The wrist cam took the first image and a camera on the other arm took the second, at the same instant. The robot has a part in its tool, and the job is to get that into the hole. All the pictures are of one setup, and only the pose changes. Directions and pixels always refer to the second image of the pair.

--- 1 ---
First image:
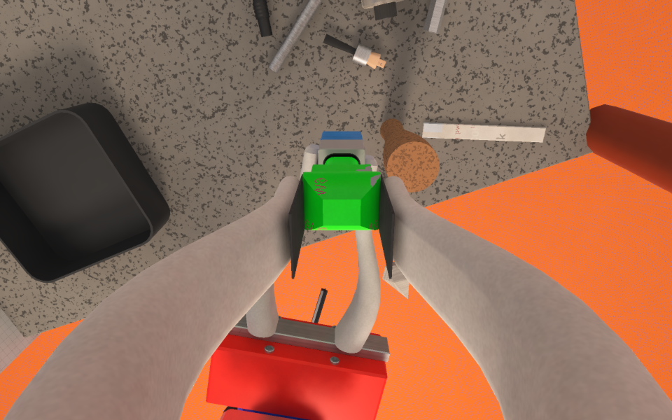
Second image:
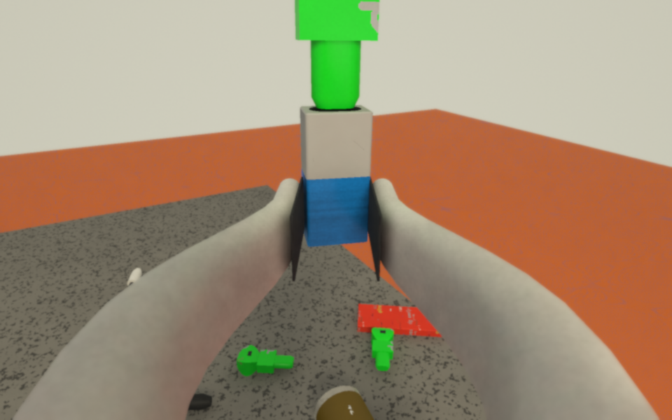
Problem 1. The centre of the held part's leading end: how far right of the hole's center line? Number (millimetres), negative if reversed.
0.0
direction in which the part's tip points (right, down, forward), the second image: [-0.01, 0.92, 0.38]

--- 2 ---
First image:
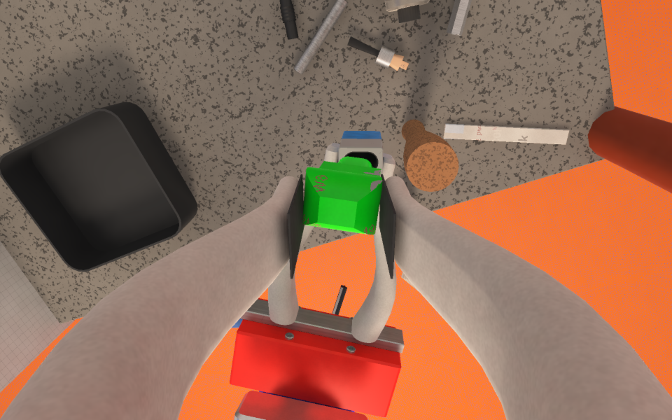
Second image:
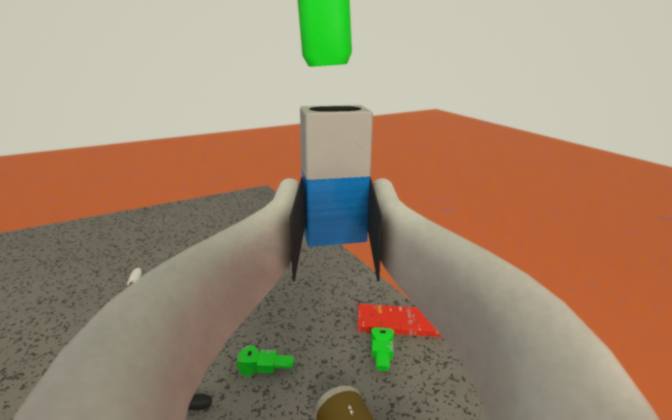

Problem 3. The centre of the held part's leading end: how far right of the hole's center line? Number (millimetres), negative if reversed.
-2.1
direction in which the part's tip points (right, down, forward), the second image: [0.06, 0.92, 0.39]

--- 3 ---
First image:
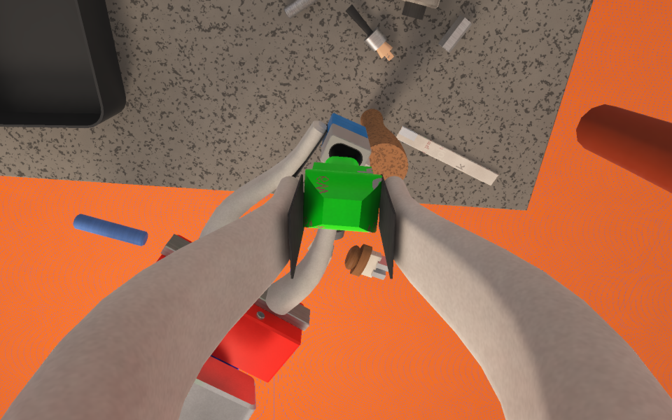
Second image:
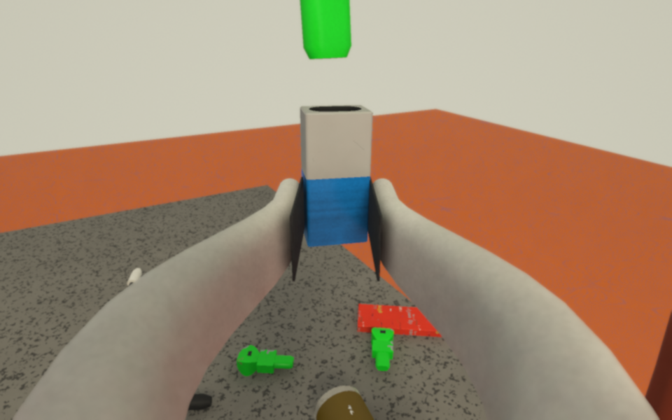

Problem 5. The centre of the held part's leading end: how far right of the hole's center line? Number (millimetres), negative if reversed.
-2.0
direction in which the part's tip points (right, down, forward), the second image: [0.05, 0.95, 0.32]
